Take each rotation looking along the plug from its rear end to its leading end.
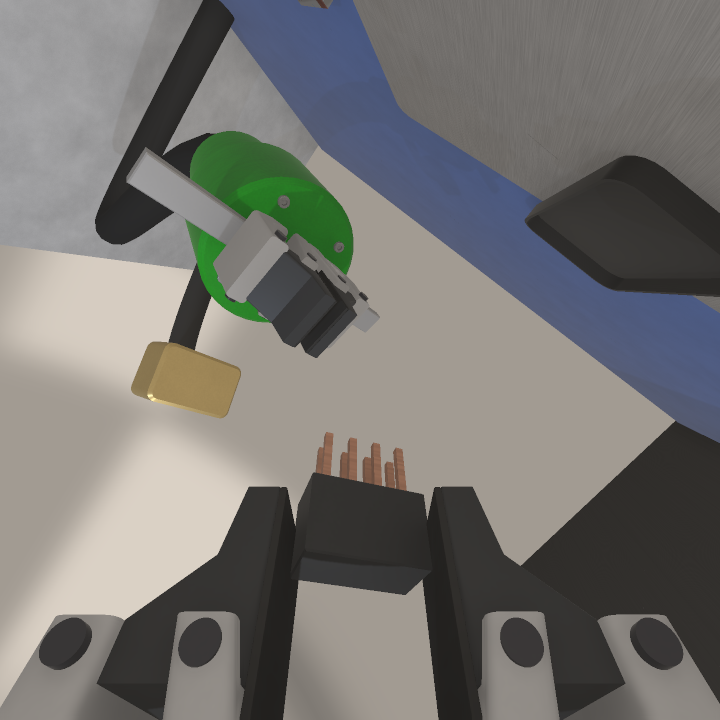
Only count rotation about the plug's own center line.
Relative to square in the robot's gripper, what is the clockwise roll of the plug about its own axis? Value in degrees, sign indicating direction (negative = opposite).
19

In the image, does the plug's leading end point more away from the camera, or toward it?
away
